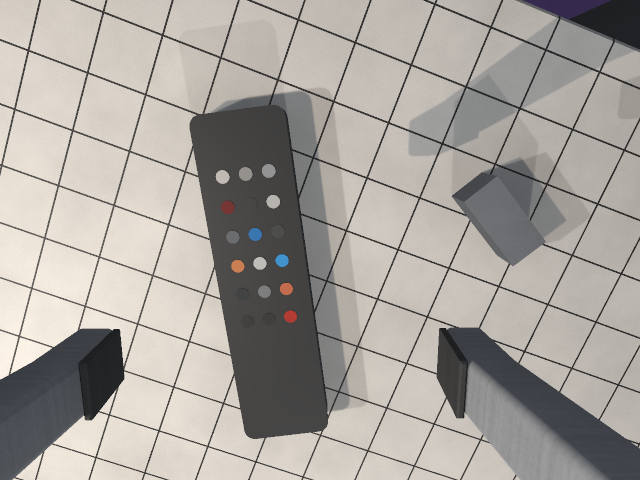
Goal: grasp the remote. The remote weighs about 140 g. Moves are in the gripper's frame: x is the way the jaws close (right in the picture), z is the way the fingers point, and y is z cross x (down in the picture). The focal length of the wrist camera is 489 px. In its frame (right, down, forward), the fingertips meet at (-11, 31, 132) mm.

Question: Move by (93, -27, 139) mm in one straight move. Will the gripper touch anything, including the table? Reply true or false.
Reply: false
